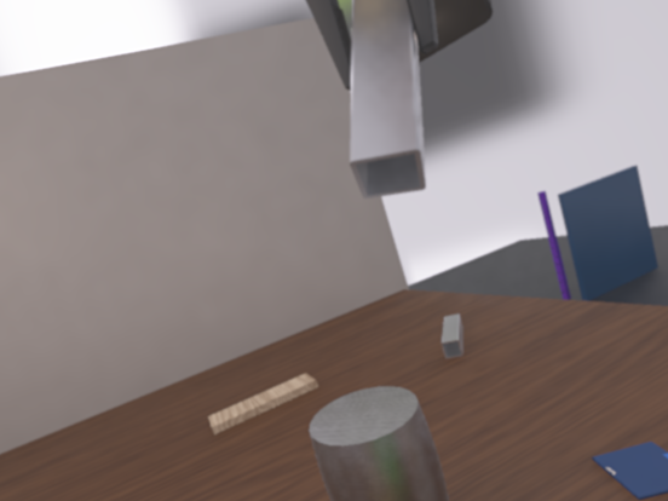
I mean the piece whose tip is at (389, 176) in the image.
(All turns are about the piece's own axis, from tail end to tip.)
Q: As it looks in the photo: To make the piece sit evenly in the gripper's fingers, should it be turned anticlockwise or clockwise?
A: Anticlockwise
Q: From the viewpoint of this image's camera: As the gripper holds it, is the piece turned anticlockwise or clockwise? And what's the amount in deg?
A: Clockwise, 18°
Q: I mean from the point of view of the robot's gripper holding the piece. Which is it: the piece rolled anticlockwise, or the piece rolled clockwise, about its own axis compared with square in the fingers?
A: Anticlockwise
